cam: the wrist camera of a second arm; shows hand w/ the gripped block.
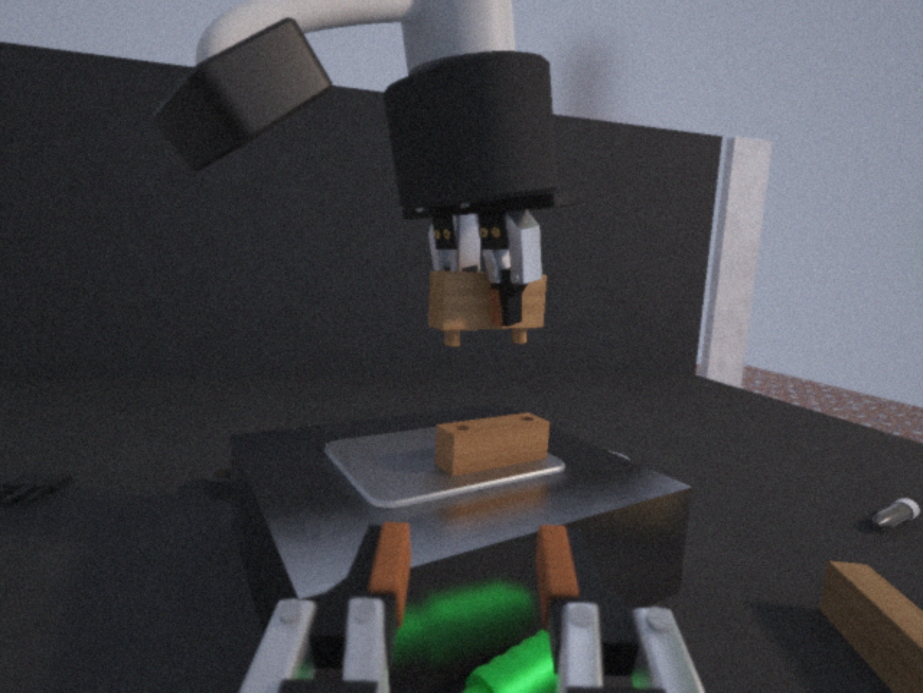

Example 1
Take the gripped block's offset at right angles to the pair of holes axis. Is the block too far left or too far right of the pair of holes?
left
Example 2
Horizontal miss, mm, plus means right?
-6.5 mm
